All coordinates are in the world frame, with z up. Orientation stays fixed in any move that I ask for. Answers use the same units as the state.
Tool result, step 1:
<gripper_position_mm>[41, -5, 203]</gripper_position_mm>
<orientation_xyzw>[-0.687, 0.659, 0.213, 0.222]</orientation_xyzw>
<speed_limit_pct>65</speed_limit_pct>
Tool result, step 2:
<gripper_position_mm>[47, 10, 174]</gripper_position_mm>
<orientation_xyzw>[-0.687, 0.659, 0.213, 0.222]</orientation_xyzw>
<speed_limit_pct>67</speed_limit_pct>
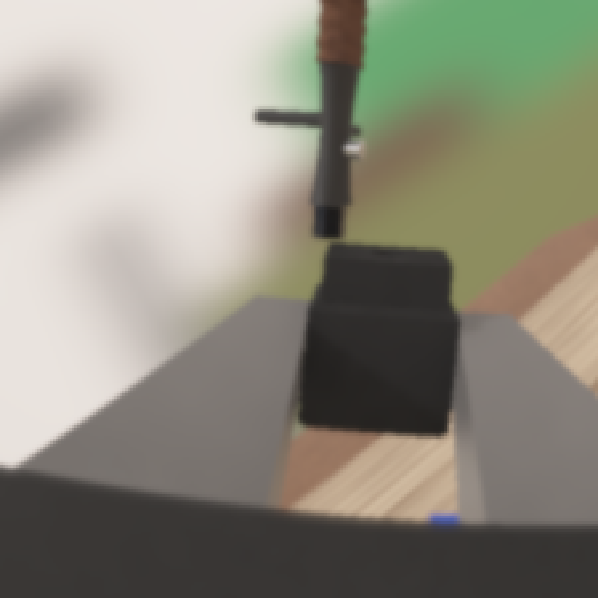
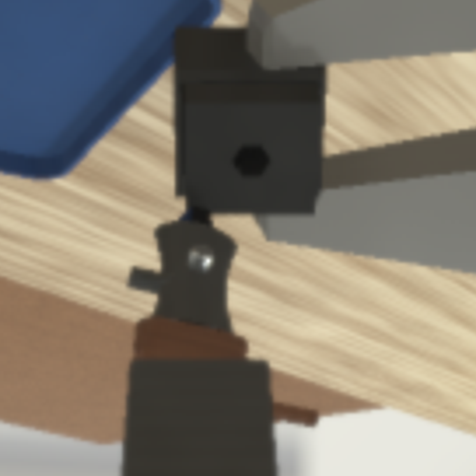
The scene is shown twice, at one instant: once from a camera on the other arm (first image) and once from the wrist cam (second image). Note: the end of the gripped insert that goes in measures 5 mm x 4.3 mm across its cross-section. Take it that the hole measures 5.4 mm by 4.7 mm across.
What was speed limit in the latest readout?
67%
